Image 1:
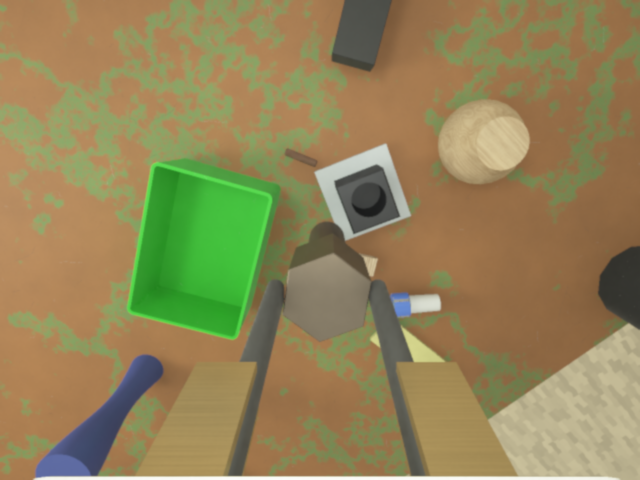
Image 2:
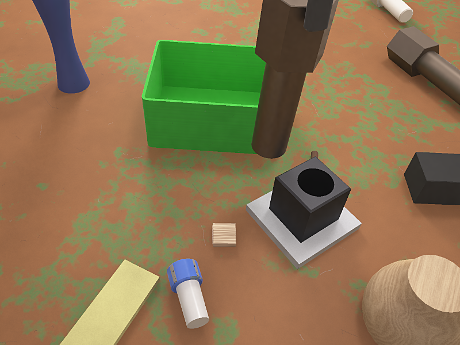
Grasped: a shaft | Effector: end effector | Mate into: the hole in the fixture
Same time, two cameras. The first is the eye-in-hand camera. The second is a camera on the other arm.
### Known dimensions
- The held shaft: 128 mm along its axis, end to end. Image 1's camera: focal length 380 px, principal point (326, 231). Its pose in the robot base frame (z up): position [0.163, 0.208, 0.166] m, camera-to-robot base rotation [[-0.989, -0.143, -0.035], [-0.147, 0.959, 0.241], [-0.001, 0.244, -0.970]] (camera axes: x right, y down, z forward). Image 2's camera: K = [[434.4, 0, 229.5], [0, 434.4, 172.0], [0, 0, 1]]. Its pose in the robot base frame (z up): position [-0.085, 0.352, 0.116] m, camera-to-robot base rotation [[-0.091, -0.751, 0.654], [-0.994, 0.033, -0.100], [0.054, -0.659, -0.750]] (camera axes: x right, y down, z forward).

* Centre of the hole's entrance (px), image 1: (368, 200)
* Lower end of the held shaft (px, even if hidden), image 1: (326, 238)
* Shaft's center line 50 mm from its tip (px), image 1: (326, 254)
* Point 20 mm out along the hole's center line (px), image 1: (371, 204)
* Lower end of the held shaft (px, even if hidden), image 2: (268, 147)
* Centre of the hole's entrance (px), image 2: (315, 182)
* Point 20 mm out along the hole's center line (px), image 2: (321, 164)
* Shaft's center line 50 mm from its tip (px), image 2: (279, 97)
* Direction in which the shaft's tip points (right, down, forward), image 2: [-0.09, 0.66, 0.74]
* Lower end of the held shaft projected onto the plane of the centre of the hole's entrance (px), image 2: (267, 155)
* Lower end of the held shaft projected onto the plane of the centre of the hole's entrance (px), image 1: (326, 235)

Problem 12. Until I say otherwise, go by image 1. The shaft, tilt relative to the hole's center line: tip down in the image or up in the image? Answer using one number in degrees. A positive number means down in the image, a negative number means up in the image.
+2

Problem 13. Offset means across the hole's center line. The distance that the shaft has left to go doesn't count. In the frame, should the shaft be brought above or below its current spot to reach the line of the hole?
Above

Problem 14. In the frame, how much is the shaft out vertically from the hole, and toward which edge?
29 mm, toward the bottom edge

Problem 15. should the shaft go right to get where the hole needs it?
yes
